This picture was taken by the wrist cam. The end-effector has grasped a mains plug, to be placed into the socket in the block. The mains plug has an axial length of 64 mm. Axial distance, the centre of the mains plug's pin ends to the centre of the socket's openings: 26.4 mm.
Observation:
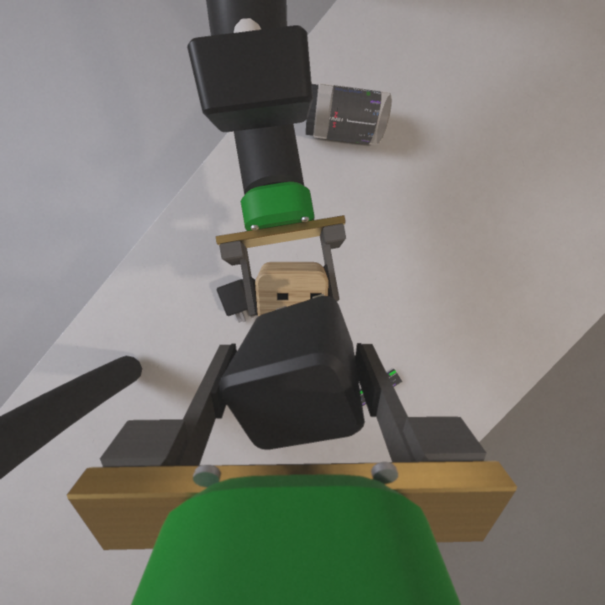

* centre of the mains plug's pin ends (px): [306, 318]
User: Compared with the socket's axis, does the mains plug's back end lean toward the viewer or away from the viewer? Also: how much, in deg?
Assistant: 0 degrees
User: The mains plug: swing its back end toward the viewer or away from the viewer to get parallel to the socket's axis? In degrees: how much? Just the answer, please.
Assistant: 0 degrees
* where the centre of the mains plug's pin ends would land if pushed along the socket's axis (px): [305, 299]
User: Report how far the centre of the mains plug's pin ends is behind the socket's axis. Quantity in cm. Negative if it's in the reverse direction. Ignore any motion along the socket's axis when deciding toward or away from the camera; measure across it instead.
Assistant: -0.74
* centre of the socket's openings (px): [299, 309]
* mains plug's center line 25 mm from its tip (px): [302, 343]
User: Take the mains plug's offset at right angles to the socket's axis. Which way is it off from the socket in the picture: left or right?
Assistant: Right
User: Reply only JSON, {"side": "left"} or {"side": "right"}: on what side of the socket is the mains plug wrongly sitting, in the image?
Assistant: {"side": "right"}
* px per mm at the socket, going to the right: 1.5
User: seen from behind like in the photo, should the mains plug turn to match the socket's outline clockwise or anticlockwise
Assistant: clockwise
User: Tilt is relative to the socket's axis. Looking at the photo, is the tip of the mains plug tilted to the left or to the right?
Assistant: To the right.
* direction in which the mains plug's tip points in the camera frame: [0.10, -0.41, 0.91]
